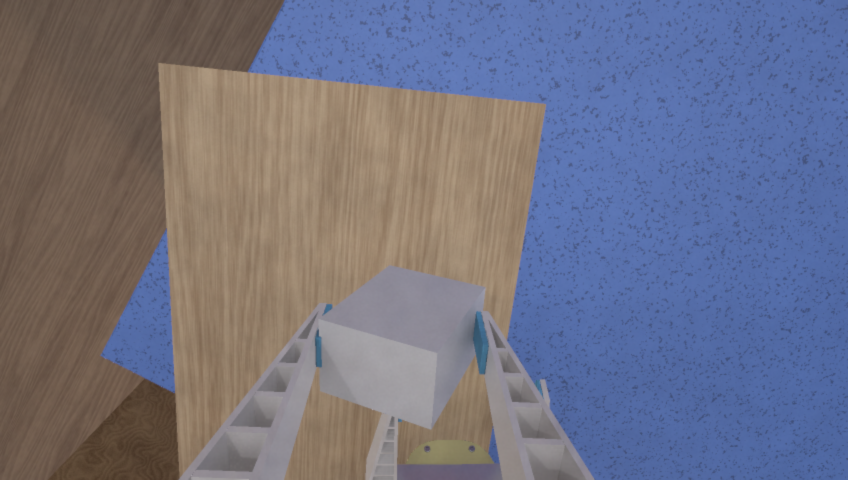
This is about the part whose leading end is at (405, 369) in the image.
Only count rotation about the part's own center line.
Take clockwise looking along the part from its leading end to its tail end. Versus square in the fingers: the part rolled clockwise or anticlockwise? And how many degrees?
24° anticlockwise

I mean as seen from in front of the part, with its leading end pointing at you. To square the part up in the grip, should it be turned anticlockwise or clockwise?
clockwise

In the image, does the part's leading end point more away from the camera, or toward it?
away

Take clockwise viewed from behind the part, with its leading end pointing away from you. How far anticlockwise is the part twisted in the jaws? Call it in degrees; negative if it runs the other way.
-24

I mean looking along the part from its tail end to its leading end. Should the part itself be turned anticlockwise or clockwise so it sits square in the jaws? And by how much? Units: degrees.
24° anticlockwise
